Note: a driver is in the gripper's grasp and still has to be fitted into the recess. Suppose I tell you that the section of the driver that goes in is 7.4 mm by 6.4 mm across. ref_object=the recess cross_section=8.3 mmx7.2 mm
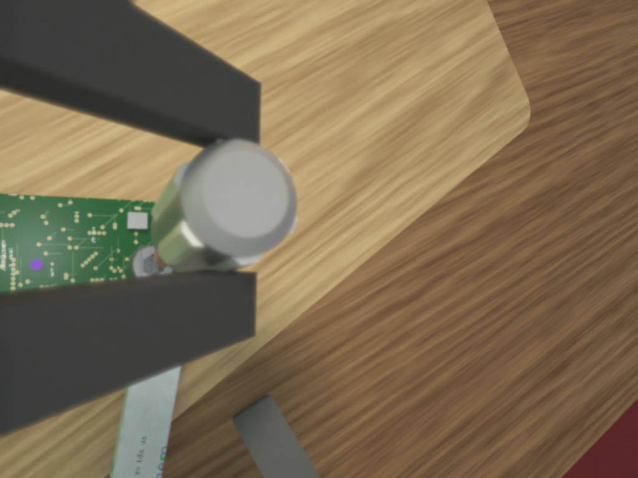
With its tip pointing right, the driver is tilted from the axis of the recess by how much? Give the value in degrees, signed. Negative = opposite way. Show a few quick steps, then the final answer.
Tip at (163, 257)
50 mm back along its center line: (195, 233)
If it were straight, that would be at (208, 259)
The difference has a component of 12.1 px left
At about 3.99 px/mm, that's 12.1 / 3.99 = 3.0 mm
Its back end leans asin(3.0 / 50) = 3° that way, so its tip points right
Answer: +3

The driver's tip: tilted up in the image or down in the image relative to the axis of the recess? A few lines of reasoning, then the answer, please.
Tip at (163, 257)
50 mm back along its center line: (195, 233)
If it were straight, that would be at (208, 259)
The difference has a component of 26.7 px up in the image
At about 4.04 px/mm, that's 26.7 / 4.04 = 6.6 mm
Its back end leans asin(6.6 / 50) = 8° that way, so its tip points down in the image
Answer: Down

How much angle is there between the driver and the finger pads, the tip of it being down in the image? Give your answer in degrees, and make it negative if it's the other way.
+10
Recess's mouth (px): (153, 265)
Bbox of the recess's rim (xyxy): [142, 254, 164, 276]
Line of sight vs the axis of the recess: 11°
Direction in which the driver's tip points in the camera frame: [-0.43, 0.15, 0.89]

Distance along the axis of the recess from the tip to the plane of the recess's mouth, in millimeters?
Can't tell exactly when looking along the axis: probably 4 to 24 mm. A look from the side would settle it.
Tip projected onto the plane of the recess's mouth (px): (157, 257)
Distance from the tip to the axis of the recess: 3.0 mm
